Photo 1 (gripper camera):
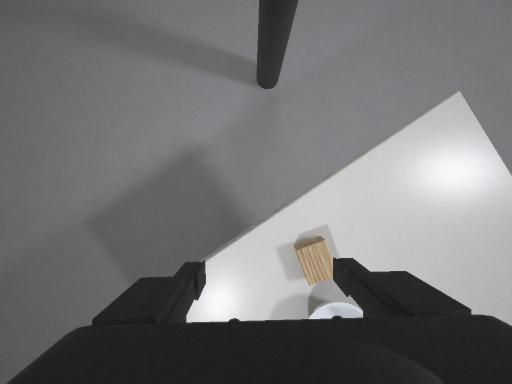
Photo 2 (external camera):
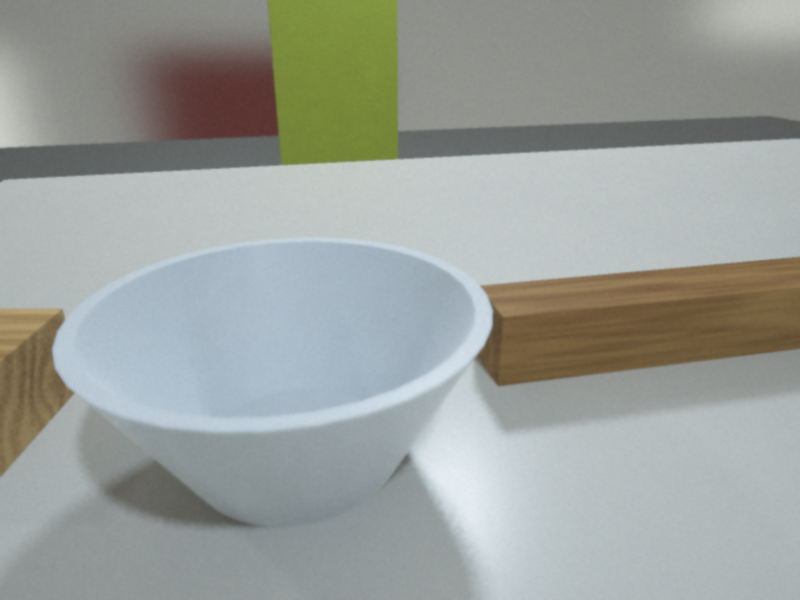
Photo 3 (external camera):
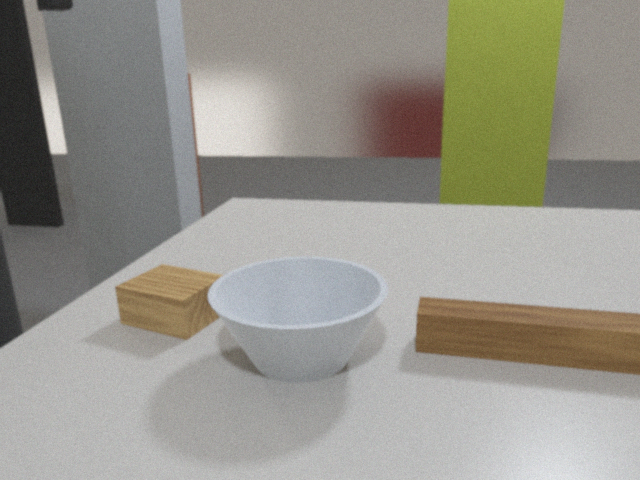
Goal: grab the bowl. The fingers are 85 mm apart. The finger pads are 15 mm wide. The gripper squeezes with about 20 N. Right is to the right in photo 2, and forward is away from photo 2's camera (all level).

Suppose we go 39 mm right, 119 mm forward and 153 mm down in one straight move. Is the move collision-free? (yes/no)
yes
